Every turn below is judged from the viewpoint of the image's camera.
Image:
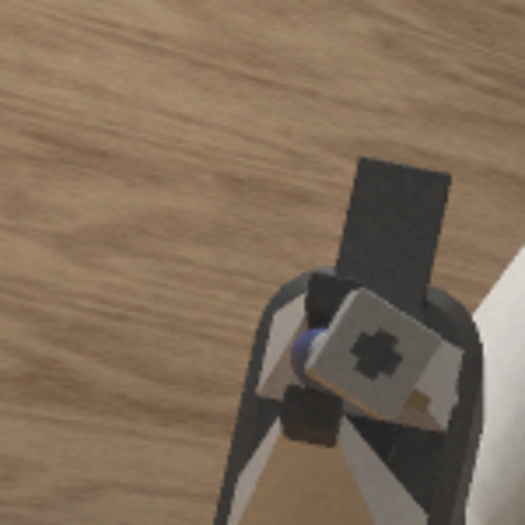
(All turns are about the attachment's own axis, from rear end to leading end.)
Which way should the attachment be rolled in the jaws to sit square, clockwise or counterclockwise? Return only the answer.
counterclockwise
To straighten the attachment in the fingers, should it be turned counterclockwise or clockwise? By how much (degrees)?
counterclockwise, 18 deg
